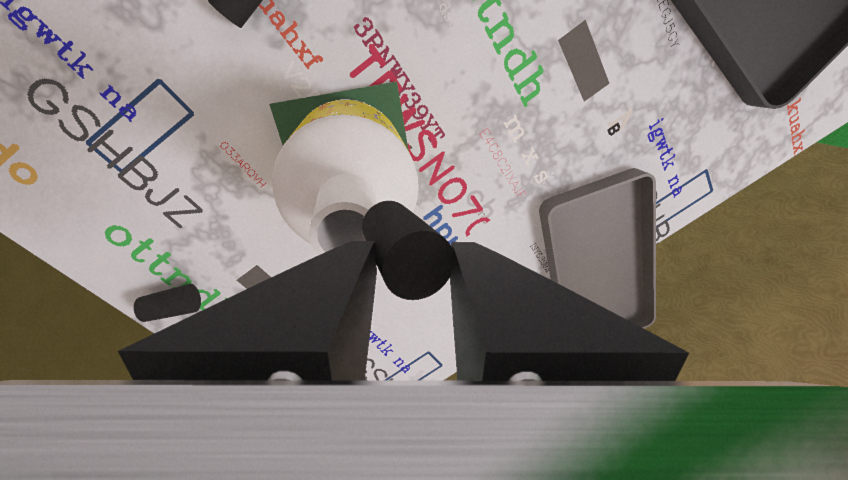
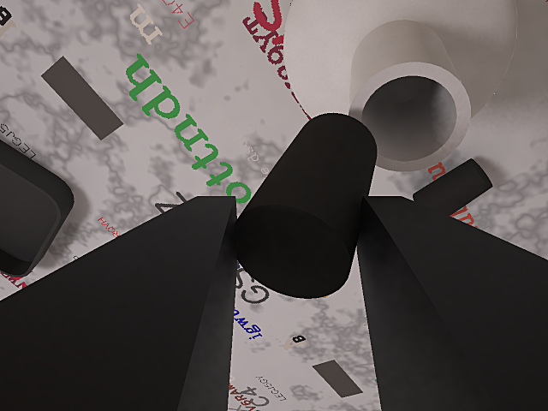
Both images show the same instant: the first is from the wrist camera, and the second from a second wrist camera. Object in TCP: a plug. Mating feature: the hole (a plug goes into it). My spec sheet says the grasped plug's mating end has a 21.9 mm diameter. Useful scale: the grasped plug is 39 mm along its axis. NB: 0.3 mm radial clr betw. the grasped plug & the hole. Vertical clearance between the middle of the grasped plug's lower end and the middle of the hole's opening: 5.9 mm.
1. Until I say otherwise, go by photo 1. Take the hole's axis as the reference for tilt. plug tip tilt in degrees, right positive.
-10
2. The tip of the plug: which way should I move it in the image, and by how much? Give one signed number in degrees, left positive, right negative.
-10°
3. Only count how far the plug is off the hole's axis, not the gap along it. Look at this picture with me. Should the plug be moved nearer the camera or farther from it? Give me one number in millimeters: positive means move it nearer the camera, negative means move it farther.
-6.1 mm
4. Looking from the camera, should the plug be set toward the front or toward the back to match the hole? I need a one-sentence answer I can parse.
It should be set toward the back.
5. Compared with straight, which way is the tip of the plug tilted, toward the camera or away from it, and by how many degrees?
Away from the camera, 3°
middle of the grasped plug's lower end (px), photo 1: (387, 225)
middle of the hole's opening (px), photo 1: (345, 235)
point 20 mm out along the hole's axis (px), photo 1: (344, 259)
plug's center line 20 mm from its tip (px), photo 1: (402, 244)
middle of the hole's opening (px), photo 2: (407, 121)
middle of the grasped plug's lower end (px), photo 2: (336, 150)
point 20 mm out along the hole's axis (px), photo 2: (415, 161)
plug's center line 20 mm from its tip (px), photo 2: (314, 196)
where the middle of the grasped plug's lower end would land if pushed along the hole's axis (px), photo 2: (337, 139)
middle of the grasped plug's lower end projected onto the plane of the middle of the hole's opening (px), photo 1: (386, 219)
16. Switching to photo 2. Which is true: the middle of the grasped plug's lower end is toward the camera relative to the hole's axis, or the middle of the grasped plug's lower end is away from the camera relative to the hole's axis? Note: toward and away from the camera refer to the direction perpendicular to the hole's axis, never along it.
away
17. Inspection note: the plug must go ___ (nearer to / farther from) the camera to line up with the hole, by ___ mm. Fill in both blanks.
Nearer to, 3.6 mm
